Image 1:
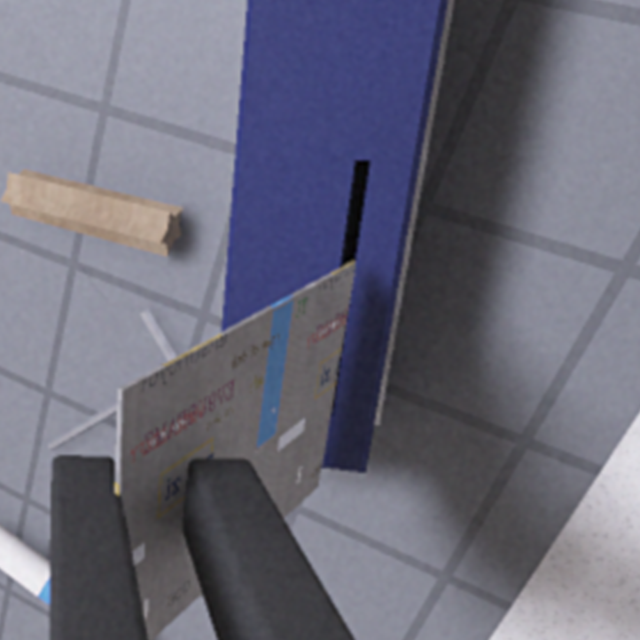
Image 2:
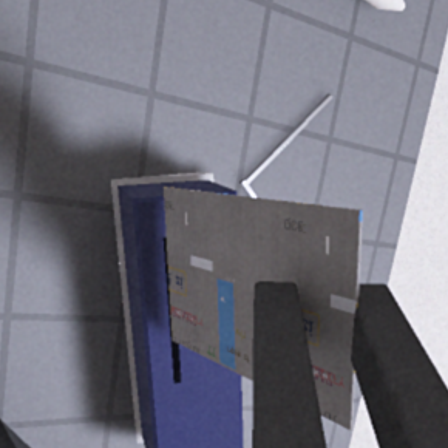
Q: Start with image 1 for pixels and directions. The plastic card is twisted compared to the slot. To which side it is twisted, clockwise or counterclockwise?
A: Clockwise
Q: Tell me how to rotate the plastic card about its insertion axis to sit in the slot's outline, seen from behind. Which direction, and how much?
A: Counterclockwise, 2 degrees
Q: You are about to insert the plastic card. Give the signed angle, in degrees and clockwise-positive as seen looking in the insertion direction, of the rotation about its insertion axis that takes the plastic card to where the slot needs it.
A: -2°
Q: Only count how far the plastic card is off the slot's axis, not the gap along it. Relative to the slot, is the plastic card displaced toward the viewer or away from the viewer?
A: Away from the viewer
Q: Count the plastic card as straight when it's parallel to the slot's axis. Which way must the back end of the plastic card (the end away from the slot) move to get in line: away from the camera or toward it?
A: Toward it
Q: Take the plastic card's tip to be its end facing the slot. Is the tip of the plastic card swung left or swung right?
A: It's swung right.
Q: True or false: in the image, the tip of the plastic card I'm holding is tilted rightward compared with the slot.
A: True
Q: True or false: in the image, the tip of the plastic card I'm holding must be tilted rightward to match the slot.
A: False
